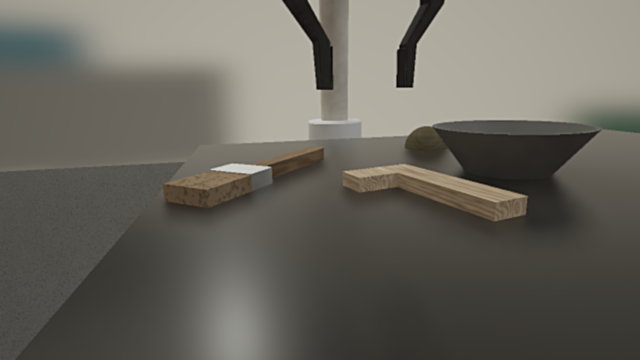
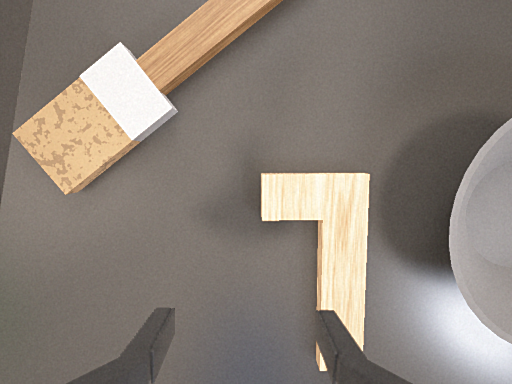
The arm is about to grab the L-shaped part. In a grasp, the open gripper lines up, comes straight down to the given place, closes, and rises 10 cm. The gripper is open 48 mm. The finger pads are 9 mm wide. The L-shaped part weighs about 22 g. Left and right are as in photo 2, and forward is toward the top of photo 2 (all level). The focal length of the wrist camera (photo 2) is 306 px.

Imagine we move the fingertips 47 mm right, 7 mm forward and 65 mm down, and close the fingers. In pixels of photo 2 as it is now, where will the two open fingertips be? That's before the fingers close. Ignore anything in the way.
(288, 245) and (374, 247)

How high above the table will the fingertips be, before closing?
6 mm

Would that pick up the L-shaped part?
Yes.

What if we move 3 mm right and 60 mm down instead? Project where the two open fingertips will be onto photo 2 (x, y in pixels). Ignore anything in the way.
(207, 260) and (296, 262)

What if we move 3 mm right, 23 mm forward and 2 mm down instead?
(182, 253) and (322, 256)

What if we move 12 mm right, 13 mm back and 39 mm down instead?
(220, 302) and (321, 303)

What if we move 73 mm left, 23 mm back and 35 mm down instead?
(35, 329) and (140, 330)
